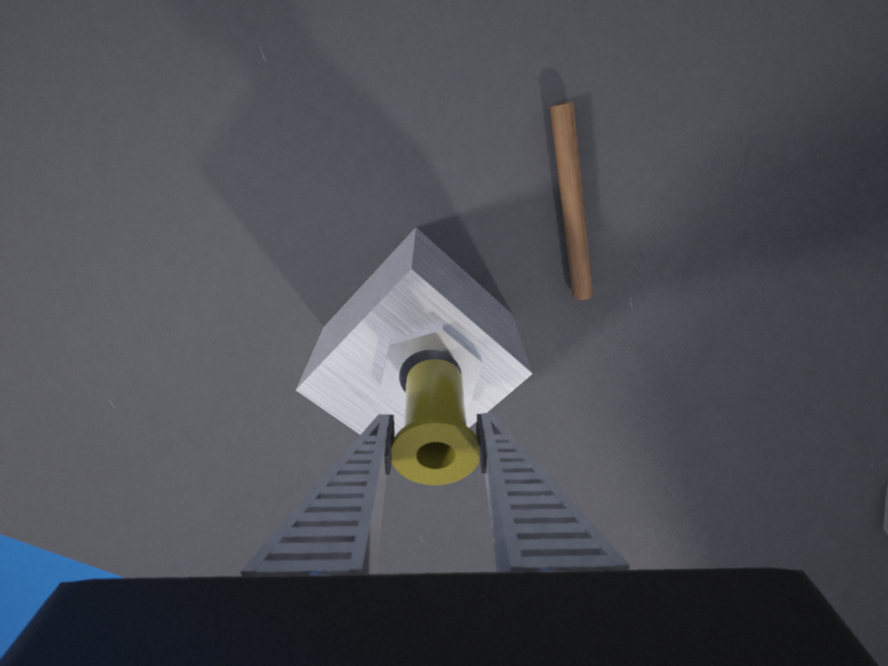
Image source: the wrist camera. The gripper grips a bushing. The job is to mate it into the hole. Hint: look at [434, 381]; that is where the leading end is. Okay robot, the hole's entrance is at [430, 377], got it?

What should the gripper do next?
Tilt the bushing's back end 7° nearer to the camera, pivoting on its leading end. Move the bushing 1 mm to the left. Then push it straight in.
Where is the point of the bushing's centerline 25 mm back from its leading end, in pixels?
[435, 444]
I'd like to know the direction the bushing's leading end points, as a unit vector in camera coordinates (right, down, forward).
[-0.02, -0.56, 0.83]
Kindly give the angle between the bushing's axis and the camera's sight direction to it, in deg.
40°
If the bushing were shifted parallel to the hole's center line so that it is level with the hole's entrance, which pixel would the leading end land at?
[434, 377]
